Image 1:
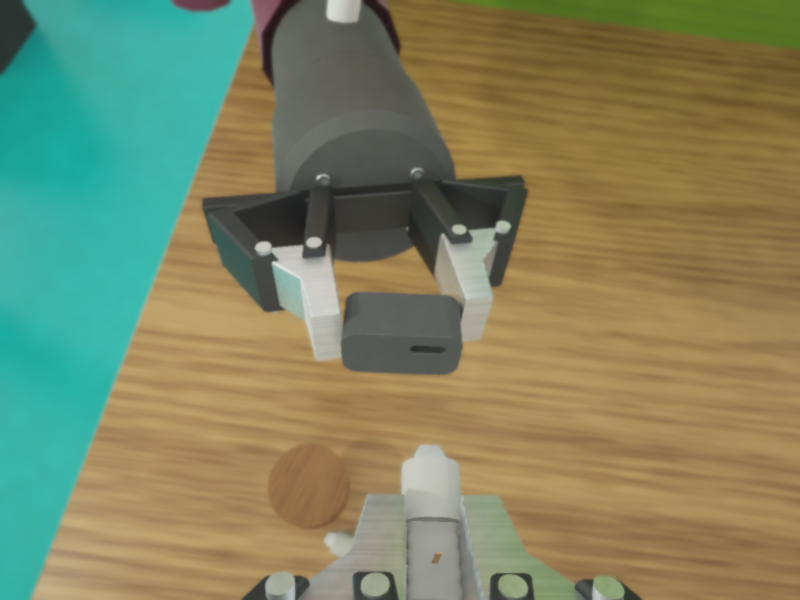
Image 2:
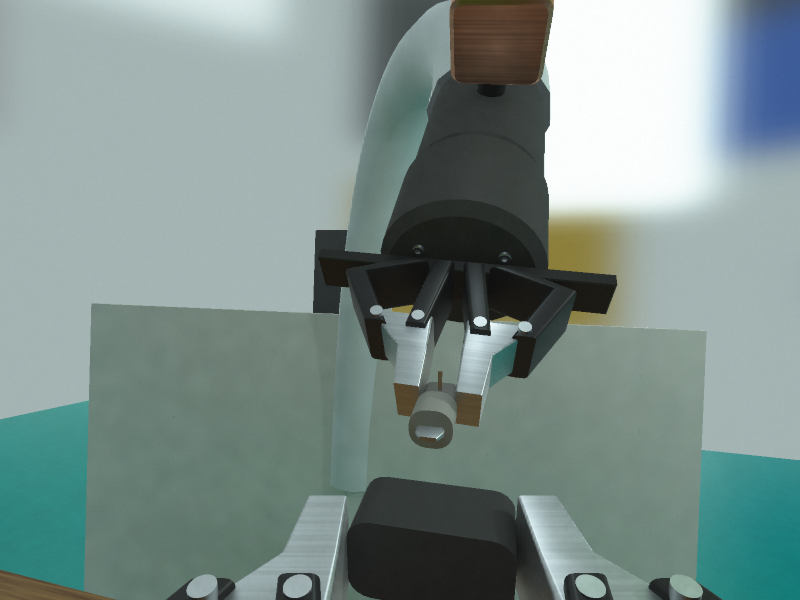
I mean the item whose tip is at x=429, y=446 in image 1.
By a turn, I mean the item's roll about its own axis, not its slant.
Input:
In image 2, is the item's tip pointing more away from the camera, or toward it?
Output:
Toward
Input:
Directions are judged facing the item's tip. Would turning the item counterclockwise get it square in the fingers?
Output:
No
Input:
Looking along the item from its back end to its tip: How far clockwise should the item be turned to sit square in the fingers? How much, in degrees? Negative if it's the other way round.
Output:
-3
